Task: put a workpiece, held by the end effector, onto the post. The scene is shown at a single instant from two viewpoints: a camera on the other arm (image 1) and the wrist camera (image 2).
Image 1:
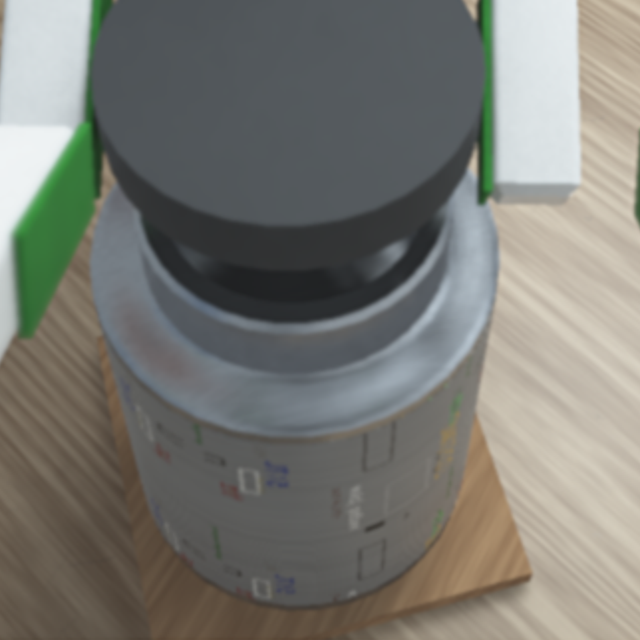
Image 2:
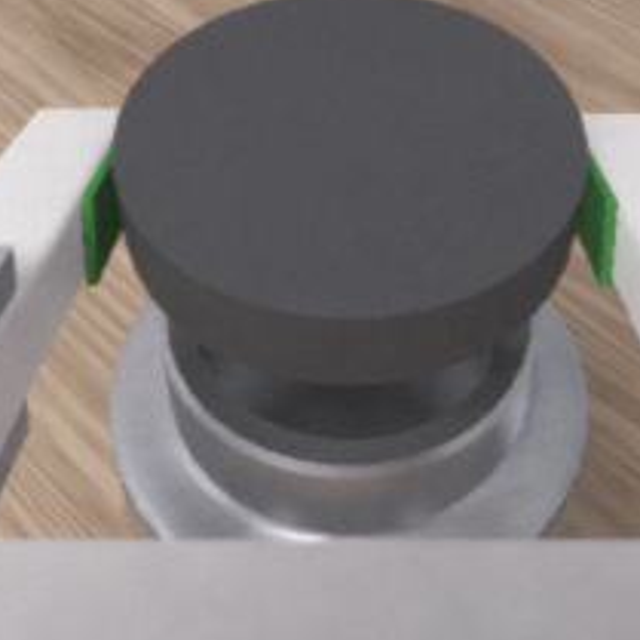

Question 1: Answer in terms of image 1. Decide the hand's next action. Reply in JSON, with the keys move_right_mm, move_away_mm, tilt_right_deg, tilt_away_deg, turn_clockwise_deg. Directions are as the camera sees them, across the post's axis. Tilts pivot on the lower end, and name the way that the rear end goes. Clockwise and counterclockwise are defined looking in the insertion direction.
{"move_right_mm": 0.0, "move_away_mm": 0.1, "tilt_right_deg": 0, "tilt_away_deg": 0, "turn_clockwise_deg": 0}
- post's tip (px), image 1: [294, 187]
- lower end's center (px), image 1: [291, 109]
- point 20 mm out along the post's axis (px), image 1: [291, 116]
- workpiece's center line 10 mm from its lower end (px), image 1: [290, 69]
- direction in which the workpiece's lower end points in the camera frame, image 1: [-0.03, 0.61, 0.79]
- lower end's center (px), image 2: [350, 197]
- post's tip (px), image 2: [349, 302]
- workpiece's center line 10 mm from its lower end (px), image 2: [350, 141]
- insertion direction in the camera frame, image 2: [-0.02, 0.75, 0.66]
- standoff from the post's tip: 22 mm
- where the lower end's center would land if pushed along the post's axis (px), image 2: [349, 302]
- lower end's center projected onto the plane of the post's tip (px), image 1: [294, 188]
